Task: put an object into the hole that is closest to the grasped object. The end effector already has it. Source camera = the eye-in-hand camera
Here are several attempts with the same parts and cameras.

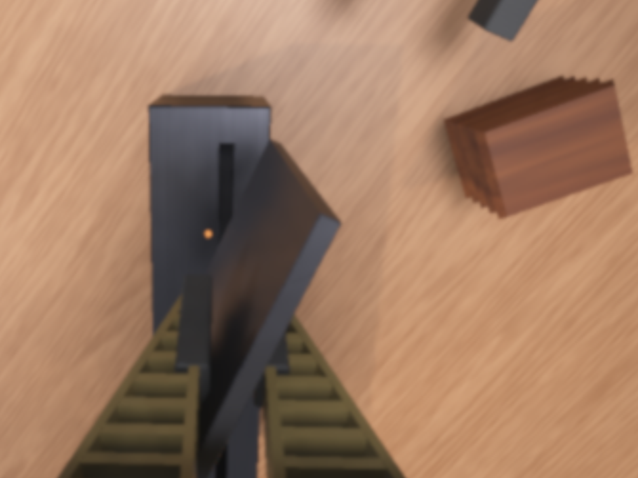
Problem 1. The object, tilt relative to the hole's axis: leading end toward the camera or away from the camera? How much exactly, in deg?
1.0° away
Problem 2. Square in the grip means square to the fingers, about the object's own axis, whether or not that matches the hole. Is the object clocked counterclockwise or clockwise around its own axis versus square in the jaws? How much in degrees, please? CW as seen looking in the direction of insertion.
23.7° clockwise
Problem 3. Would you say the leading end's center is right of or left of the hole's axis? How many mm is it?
2 mm right
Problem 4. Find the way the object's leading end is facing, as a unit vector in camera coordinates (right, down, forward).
[0.01, -0.26, 0.96]

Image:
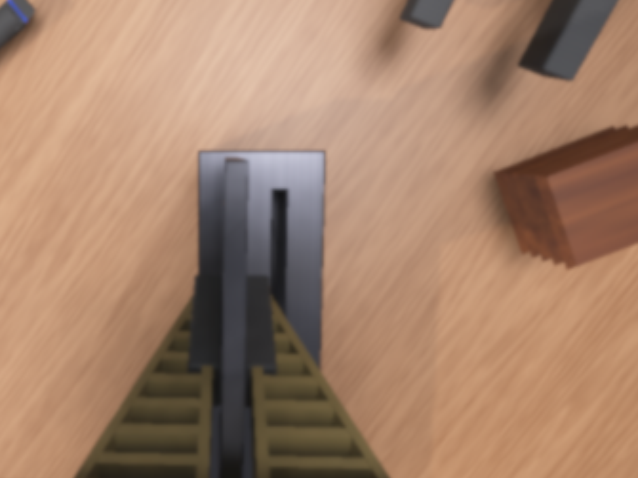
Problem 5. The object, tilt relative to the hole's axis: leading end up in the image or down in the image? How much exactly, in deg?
0.0°
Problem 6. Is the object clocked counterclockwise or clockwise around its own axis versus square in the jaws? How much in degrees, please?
0.0°
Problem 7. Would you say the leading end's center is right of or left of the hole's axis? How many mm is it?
14 mm left
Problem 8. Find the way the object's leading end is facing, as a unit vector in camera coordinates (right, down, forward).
[0.02, -0.12, 0.99]

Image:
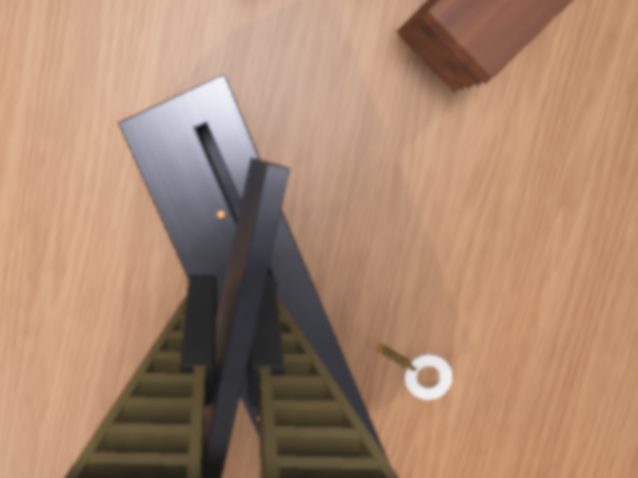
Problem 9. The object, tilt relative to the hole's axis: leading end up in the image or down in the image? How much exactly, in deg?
0.0°
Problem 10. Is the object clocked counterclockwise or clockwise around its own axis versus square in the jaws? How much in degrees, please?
10.9° clockwise
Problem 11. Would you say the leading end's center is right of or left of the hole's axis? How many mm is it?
0 mm
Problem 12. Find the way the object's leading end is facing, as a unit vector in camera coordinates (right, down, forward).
[0.03, -0.12, 0.99]

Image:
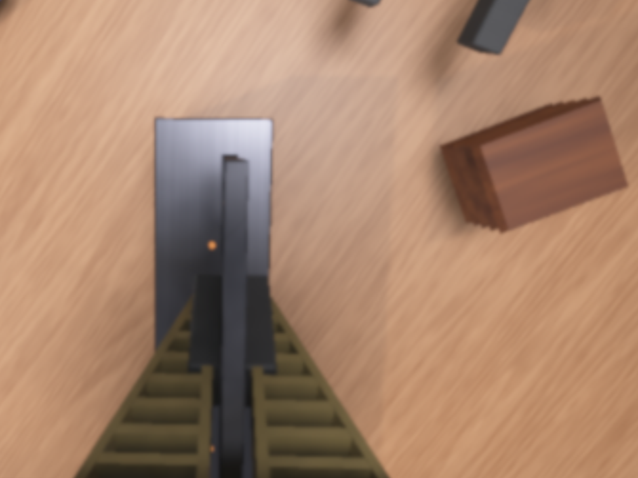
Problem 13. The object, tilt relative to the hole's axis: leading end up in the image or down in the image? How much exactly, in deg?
0.0°
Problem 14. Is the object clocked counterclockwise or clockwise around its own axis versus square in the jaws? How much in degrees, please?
0.0°
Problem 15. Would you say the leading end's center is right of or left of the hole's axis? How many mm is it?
0 mm
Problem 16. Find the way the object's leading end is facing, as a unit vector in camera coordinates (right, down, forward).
[0.02, -0.12, 0.99]

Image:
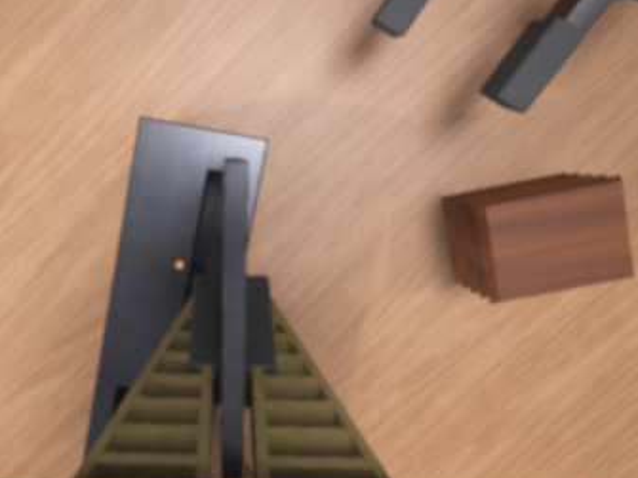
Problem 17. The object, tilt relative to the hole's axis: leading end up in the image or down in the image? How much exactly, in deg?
0.0°
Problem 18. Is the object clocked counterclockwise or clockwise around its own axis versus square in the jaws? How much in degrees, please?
0.0°
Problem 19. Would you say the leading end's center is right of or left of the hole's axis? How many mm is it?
9 mm right
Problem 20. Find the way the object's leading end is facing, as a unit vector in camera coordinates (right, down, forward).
[0.02, -0.12, 0.99]

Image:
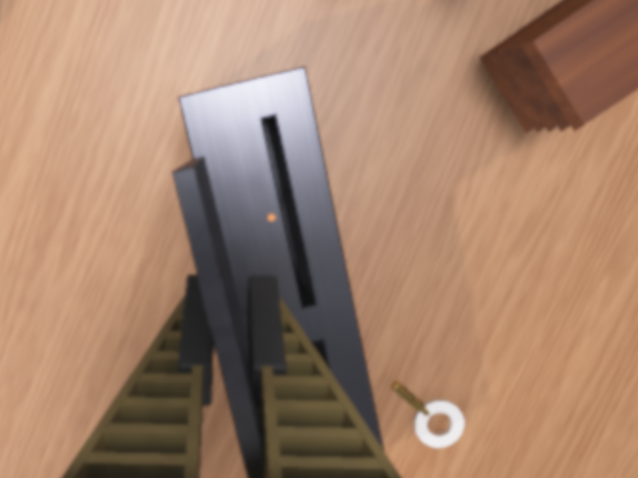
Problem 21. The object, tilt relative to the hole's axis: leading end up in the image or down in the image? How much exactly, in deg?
0.0°
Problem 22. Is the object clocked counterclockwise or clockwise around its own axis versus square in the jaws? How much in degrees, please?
14.0° counterclockwise
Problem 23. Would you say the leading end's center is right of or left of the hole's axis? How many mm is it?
19 mm left
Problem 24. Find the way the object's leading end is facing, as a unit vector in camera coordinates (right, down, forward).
[0.01, -0.13, 0.99]

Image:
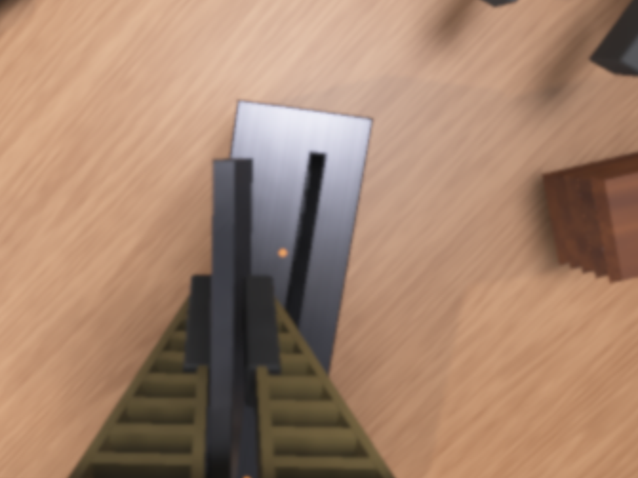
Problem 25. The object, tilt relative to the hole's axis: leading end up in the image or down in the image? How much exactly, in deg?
0.1° down
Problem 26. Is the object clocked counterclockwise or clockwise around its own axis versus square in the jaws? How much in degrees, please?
0.0°
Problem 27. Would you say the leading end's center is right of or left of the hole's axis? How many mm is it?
15 mm left
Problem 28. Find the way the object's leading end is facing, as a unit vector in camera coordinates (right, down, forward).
[0.10, -0.11, 0.99]

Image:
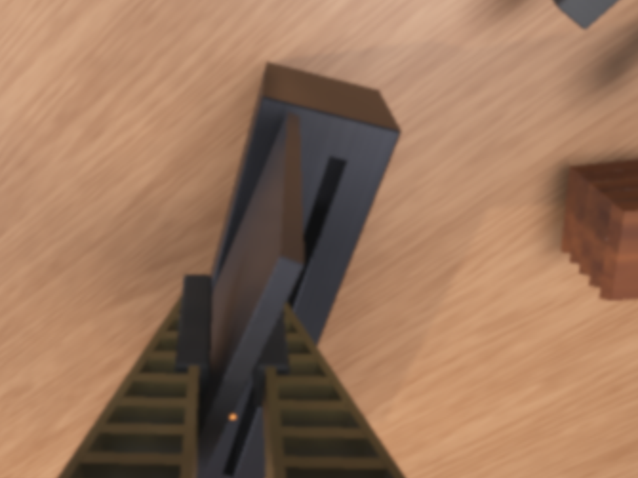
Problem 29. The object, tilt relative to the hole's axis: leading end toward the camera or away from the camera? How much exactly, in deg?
2.8° away
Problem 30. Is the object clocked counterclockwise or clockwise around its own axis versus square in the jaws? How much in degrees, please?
19.2° clockwise
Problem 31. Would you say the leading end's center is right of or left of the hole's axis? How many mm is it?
14 mm left
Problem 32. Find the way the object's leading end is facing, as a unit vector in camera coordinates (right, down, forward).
[0.12, -0.40, 0.91]
